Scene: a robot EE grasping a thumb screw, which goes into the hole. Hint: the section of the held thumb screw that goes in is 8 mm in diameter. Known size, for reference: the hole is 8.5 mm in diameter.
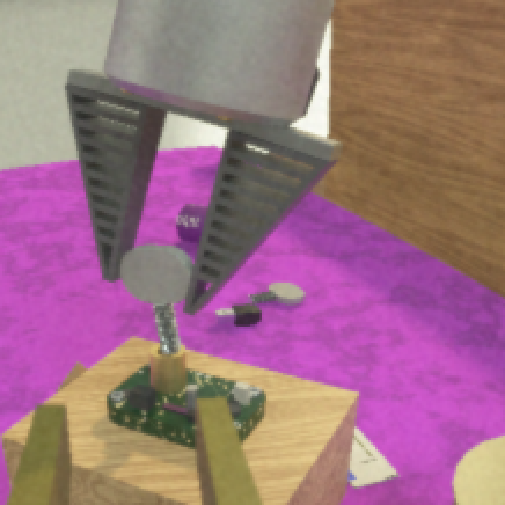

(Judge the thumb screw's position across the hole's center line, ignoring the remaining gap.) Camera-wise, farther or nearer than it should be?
Nearer

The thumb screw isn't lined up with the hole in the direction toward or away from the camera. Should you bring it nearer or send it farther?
Farther

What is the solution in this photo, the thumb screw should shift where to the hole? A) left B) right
A

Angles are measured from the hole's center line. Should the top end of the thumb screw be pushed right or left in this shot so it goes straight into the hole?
Right.

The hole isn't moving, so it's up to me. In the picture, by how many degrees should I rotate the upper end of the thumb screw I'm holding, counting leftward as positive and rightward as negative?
-8°
